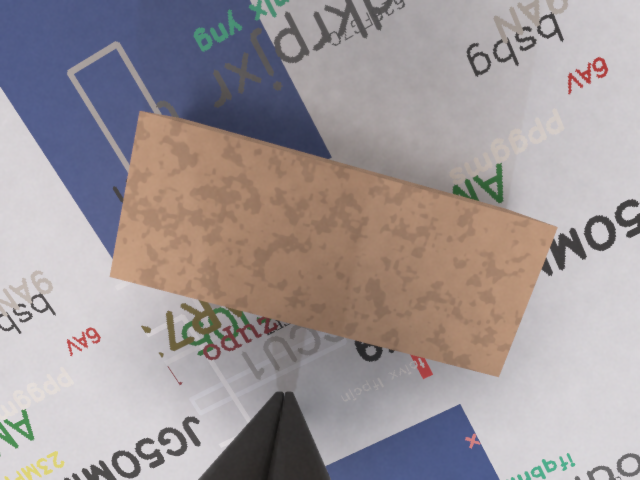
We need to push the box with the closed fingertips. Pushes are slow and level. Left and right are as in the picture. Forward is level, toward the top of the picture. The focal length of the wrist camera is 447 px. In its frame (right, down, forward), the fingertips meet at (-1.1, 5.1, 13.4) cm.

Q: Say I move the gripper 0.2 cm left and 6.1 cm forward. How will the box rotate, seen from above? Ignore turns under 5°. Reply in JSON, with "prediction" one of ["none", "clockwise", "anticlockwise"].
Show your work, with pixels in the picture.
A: The push goes from (284, 411) to (272, 208).
In the picture, it goes mostly up.
The center of mass is at (329, 239). Projected to the push's height, it's at (328, 232).
The push's line passes left of the center of mass.
Pushing up, left of the center of mass, turns it clockwise.
Answer: {"prediction": "clockwise"}
